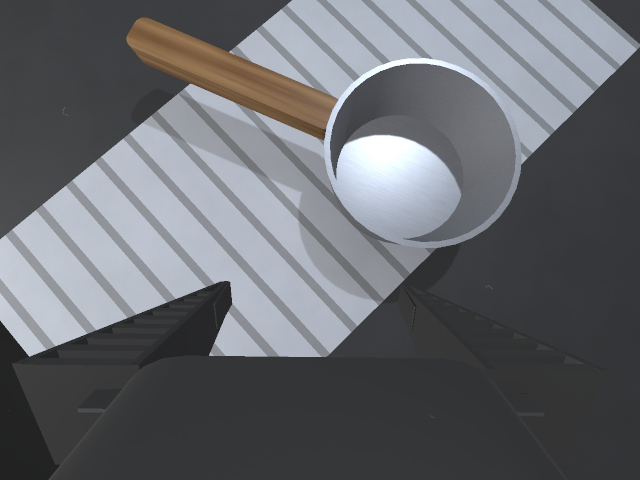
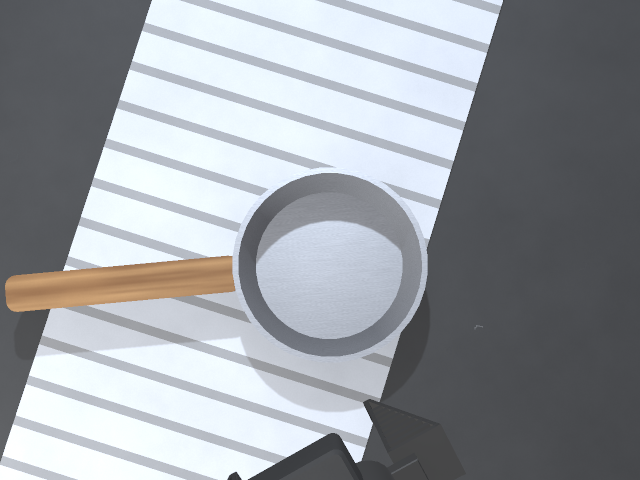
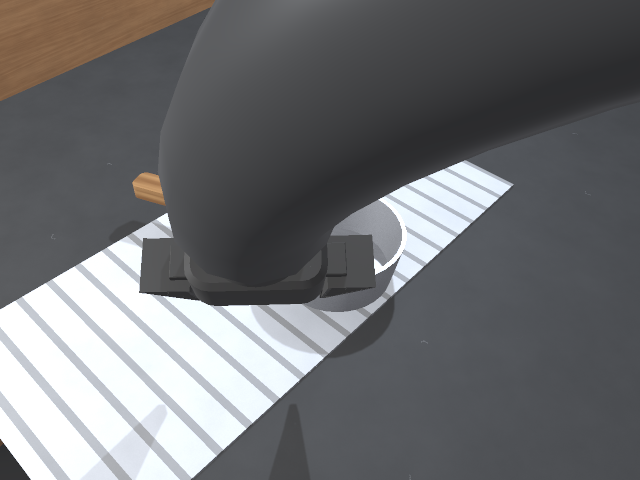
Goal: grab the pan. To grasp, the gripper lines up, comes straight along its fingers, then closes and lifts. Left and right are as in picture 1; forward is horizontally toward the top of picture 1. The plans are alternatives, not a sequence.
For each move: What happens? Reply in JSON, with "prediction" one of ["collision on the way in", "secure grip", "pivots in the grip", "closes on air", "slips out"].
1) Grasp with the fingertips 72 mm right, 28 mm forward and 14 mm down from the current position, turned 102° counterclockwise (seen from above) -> {"prediction": "closes on air"}
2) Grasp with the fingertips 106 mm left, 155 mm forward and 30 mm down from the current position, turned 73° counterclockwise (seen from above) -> {"prediction": "pivots in the grip"}
